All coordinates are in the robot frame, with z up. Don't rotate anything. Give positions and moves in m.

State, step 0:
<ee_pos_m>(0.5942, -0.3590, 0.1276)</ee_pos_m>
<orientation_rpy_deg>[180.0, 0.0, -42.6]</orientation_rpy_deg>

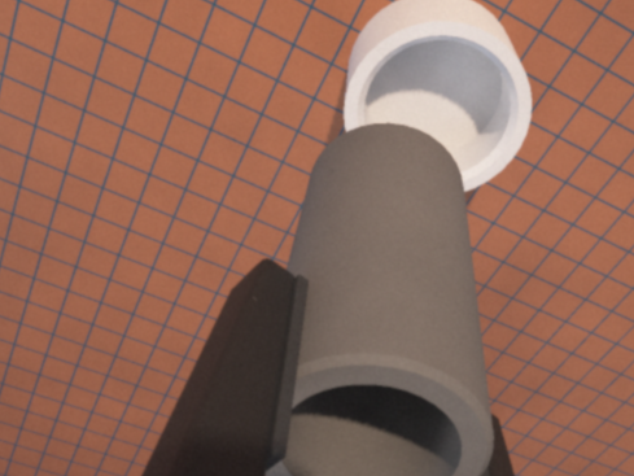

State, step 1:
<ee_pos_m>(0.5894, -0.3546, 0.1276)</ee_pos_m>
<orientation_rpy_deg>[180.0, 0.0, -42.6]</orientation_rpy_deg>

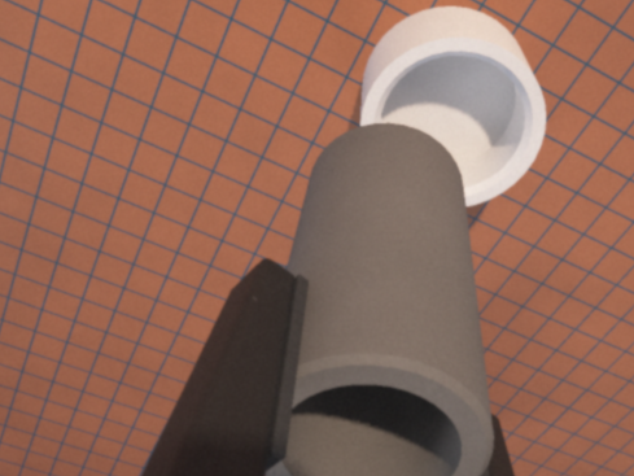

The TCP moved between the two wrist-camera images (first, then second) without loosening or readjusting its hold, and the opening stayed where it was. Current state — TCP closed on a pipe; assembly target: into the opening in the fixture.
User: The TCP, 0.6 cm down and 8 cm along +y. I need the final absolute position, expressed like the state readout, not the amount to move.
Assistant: (0.5894, -0.2746, 0.1216)
